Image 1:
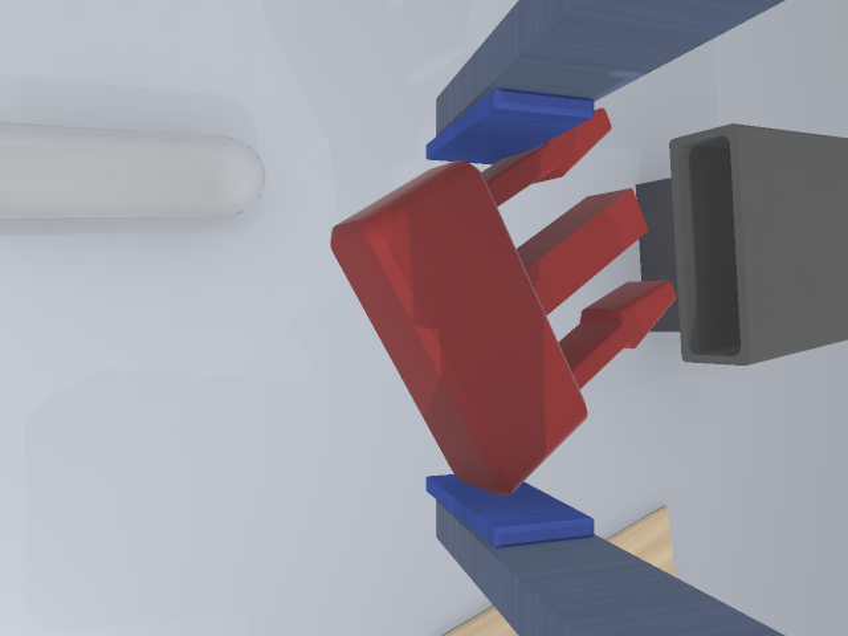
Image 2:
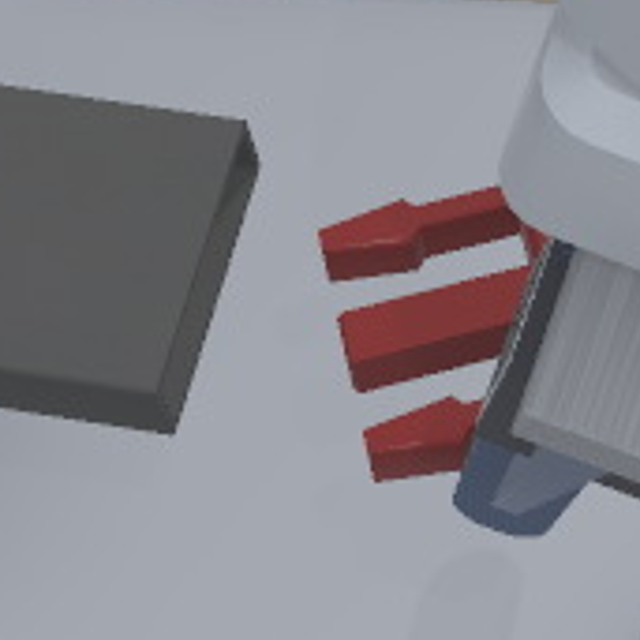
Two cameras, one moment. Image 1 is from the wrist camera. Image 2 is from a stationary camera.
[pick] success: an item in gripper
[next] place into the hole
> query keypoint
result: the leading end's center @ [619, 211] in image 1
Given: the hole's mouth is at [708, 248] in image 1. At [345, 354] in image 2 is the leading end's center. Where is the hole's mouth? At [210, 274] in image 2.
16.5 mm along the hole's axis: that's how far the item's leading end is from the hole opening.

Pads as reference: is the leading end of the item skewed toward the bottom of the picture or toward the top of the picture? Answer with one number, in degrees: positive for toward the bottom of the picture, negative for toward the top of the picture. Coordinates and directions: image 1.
-32
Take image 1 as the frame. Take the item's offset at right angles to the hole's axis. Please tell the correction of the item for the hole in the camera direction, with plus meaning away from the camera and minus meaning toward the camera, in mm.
-2.7 mm
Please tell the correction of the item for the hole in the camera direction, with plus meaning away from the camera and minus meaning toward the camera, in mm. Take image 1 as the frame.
-2.7 mm
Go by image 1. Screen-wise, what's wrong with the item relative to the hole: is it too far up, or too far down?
It's too far up on the screen.
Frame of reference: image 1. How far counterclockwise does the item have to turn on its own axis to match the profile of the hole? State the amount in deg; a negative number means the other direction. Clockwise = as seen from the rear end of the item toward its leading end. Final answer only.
0
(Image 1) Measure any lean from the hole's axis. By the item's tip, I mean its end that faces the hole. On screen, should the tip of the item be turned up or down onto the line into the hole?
down
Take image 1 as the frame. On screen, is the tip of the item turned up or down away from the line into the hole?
up
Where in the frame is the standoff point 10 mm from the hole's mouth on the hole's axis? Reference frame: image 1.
[666, 251]
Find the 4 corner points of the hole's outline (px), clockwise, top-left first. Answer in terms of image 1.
[676, 146], [729, 133], [741, 356], [688, 354]
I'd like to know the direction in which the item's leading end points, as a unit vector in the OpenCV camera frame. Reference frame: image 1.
[0.72, -0.53, 0.46]
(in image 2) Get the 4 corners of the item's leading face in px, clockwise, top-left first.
[316, 228], [324, 261], [374, 484], [367, 454]
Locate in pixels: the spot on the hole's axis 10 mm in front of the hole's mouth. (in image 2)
[298, 288]
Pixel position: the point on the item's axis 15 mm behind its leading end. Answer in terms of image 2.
[481, 319]
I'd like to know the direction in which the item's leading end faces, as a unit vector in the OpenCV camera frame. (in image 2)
[-0.96, 0.22, -0.18]
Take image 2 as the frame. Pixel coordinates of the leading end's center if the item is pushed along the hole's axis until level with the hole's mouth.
[198, 331]
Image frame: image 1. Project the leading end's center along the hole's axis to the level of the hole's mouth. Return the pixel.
[692, 210]
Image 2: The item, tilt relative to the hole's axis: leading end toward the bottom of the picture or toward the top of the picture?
Down
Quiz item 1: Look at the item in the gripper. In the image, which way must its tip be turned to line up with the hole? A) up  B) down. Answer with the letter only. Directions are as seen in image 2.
A
